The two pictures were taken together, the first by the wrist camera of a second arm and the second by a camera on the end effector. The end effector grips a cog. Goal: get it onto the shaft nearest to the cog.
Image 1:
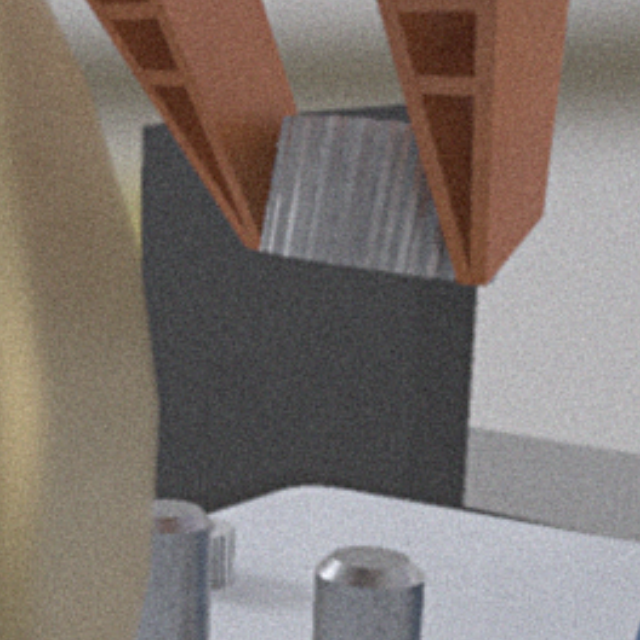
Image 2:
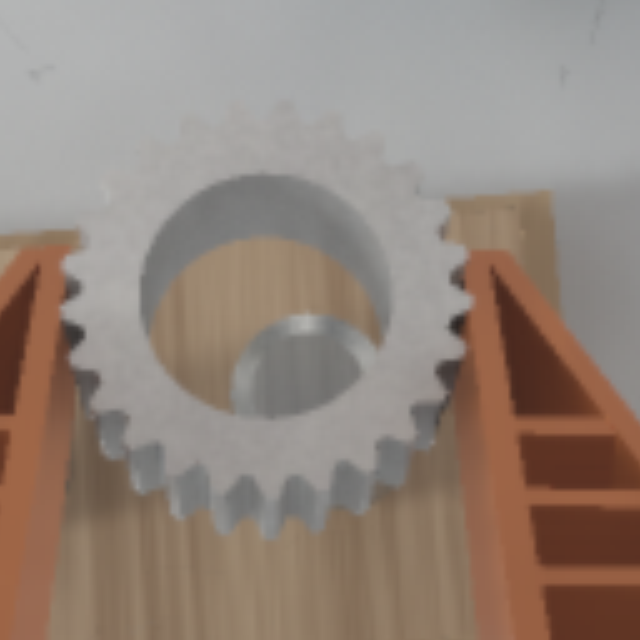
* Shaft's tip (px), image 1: (370, 556)
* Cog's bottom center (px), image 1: (374, 266)
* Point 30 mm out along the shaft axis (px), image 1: (381, 327)
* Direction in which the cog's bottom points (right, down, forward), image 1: [-0.13, 0.97, 0.20]
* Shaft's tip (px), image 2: (308, 389)
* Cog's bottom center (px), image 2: (265, 350)
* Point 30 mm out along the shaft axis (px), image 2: (275, 337)
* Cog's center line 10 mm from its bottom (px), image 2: (265, 316)
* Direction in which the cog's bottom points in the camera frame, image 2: [0.00, 0.26, 0.96]
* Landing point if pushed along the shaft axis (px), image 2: (308, 413)
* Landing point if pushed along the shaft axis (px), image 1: (360, 560)
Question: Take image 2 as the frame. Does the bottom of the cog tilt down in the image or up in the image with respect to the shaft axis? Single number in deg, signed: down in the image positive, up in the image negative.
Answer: +5
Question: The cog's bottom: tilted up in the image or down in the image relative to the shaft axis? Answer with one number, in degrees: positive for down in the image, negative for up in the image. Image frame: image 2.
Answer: +5
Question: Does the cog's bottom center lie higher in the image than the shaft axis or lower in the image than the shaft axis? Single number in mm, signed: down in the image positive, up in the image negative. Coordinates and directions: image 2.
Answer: +2.1
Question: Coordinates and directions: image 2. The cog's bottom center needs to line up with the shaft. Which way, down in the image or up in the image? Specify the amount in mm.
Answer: 2.1 mm up
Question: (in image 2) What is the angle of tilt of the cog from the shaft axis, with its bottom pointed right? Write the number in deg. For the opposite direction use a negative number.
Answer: -6
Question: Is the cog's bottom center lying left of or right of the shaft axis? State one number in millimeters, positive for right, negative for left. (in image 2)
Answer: 0.0
